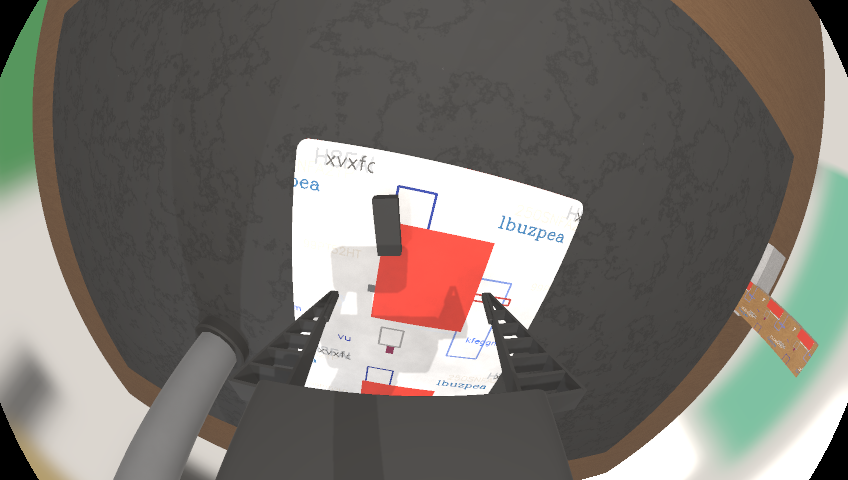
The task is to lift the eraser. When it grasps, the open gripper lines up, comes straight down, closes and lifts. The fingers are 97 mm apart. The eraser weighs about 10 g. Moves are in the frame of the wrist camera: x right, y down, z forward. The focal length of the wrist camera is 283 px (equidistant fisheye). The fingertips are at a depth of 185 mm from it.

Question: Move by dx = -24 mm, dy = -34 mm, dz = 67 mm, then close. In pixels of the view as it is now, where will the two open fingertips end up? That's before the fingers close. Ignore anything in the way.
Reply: (334, 242) and (440, 243)

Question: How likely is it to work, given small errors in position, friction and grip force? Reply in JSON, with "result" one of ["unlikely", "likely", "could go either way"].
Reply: {"result": "likely"}
